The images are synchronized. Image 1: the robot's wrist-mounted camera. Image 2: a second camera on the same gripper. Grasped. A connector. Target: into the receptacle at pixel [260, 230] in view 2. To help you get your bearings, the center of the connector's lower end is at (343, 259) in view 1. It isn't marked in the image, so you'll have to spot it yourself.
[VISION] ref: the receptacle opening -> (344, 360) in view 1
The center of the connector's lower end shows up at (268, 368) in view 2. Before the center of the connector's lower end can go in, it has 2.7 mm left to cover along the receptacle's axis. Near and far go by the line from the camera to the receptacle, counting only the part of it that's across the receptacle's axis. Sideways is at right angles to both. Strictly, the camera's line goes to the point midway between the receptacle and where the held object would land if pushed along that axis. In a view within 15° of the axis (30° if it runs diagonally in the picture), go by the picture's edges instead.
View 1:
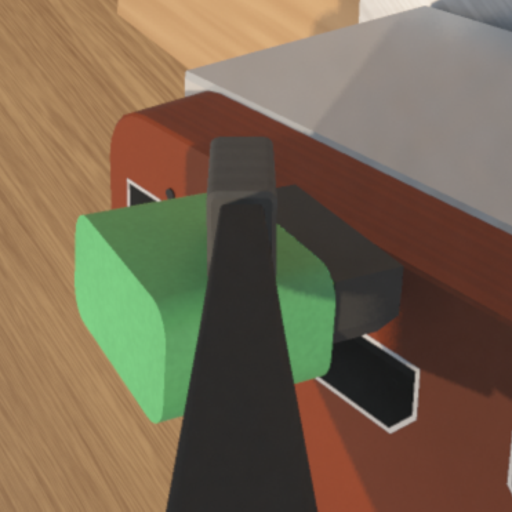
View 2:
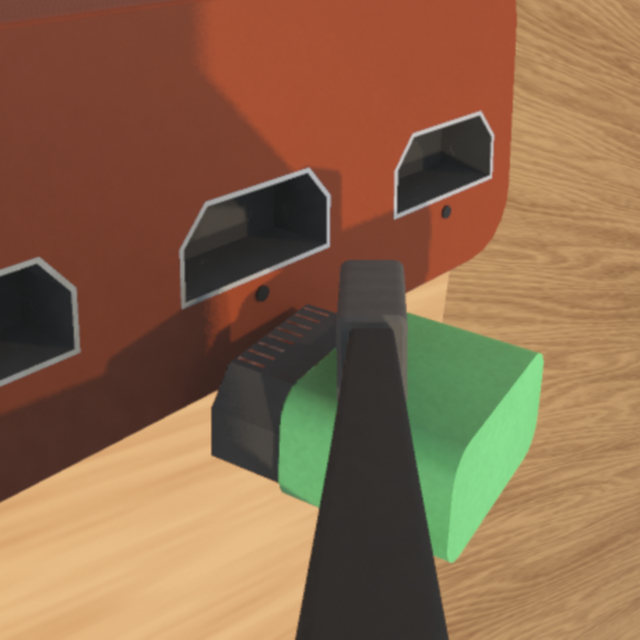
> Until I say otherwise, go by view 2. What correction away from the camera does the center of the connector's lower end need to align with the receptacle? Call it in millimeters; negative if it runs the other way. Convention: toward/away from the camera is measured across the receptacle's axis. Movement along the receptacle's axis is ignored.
-7.8
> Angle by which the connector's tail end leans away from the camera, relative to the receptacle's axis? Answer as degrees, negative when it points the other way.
11
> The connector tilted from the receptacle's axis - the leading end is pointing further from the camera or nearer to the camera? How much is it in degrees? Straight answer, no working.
11° nearer
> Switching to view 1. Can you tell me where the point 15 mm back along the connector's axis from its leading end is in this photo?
(235, 284)
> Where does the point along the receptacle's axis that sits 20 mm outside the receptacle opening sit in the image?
(223, 426)
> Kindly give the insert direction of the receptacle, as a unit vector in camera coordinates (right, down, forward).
[0.77, -0.17, 0.62]
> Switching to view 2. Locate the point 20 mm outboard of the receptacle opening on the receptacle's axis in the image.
(391, 275)
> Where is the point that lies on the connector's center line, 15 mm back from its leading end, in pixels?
(378, 407)
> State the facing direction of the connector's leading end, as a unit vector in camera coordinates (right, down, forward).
[-0.88, -0.19, 0.44]
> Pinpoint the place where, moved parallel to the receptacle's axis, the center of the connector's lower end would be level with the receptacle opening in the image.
(252, 361)
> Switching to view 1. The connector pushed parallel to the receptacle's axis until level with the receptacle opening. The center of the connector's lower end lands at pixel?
(359, 252)
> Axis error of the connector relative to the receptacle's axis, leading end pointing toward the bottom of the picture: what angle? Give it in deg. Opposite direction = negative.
10
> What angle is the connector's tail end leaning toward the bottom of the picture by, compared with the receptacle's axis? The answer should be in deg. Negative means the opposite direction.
-10
